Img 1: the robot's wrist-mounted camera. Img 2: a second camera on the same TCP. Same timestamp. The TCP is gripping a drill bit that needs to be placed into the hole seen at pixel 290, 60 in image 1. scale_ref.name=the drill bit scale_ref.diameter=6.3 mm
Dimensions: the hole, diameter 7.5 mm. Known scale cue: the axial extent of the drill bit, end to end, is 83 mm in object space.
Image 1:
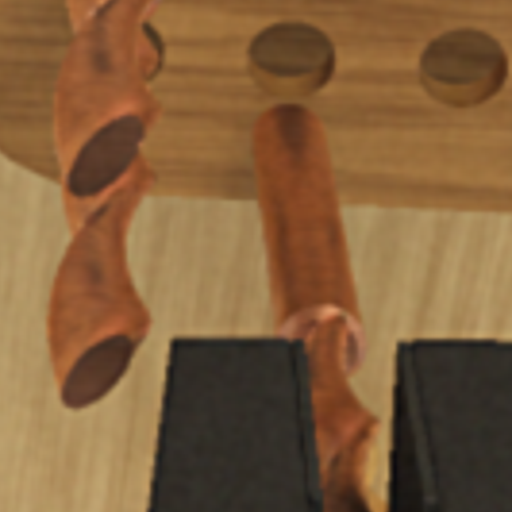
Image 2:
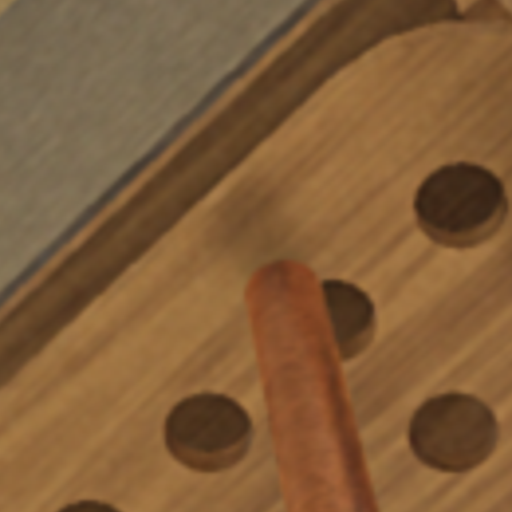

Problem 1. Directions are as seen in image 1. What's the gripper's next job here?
Tilt the drill bit's tail end 8° away from the camera, pivoting on its leading end. Shift the drill bit 0.7 mm right and 5.7 mm towards the camera. Then slide it straight in.
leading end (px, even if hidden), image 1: (288, 135)
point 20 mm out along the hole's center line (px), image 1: (300, 190)
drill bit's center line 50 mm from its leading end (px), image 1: (336, 446)
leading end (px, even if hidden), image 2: (282, 290)
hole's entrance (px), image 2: (331, 321)
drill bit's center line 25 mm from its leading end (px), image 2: (323, 469)
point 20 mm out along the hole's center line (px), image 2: (343, 436)
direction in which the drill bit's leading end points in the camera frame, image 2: [-0.05, -0.46, 0.89]
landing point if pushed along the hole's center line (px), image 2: (281, 277)
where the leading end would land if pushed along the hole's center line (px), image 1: (287, 119)
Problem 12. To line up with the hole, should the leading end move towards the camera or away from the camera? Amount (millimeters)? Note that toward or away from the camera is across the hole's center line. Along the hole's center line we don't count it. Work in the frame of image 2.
away, 4.3 mm
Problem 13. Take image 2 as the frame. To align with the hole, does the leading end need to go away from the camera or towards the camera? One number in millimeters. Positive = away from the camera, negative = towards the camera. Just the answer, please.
4.3
